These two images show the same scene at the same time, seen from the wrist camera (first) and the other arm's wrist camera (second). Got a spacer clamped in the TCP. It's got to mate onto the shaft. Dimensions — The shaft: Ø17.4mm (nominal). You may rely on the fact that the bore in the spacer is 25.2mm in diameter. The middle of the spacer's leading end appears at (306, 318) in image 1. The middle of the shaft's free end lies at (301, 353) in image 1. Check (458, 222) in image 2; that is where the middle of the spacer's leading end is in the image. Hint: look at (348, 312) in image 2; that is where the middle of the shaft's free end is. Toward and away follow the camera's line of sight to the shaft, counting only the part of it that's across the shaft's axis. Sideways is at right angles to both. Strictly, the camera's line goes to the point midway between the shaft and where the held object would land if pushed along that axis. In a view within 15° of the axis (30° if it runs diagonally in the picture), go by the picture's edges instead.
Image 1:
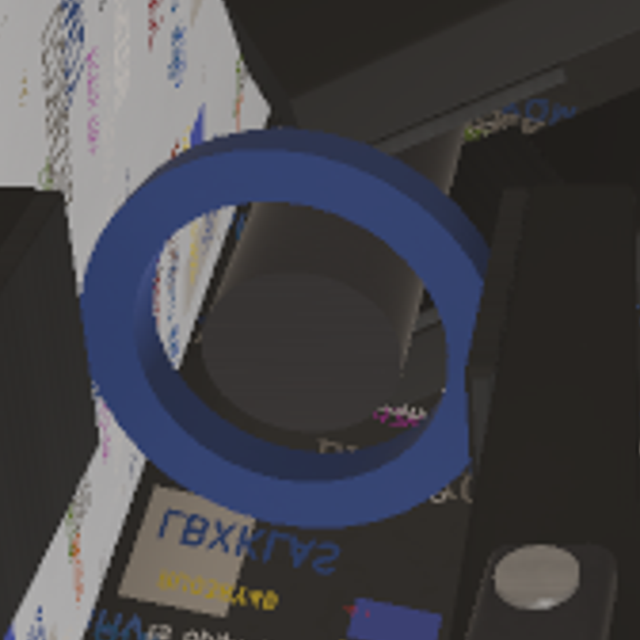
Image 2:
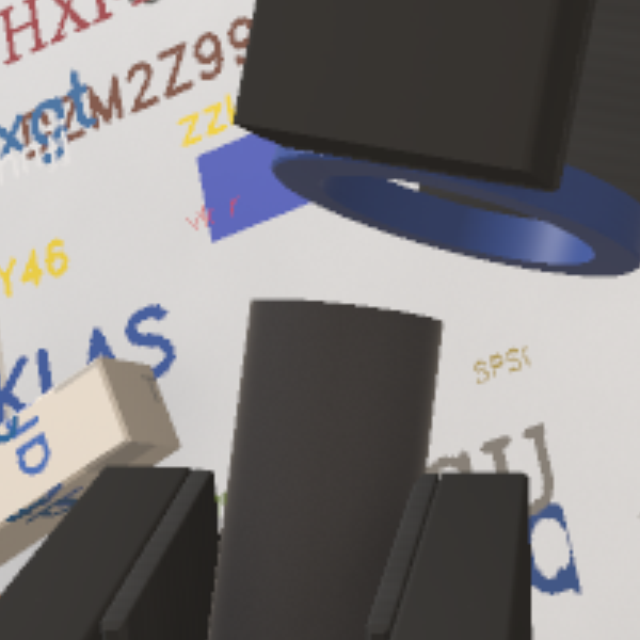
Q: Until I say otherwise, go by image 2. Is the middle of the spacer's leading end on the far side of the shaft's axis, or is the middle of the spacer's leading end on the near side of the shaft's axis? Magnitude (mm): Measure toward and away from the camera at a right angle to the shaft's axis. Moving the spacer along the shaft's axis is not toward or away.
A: 6 mm to the near side
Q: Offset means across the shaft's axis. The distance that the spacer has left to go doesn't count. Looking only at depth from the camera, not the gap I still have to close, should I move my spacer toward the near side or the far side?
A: Toward the far side.
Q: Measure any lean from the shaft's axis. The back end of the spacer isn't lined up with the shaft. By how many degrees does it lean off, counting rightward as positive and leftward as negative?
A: +8°
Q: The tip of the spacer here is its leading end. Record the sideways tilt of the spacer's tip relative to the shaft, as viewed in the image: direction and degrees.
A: Left, 8°
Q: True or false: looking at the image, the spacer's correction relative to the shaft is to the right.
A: False
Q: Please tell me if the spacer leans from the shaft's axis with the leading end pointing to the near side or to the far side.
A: near side
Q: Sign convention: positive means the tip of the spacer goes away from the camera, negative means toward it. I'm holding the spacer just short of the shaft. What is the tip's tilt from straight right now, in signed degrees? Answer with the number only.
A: -2
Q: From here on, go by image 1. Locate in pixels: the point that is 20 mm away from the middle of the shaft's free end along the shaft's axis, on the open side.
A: (246, 517)
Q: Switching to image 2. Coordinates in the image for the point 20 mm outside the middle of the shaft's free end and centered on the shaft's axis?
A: (373, 100)
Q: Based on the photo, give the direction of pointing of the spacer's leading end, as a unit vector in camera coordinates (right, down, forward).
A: [-0.22, 0.96, -0.18]
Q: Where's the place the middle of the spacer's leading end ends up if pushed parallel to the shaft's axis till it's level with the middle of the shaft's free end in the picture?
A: (447, 317)
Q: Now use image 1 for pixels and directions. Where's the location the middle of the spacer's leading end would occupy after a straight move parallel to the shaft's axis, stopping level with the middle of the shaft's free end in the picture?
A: (328, 255)
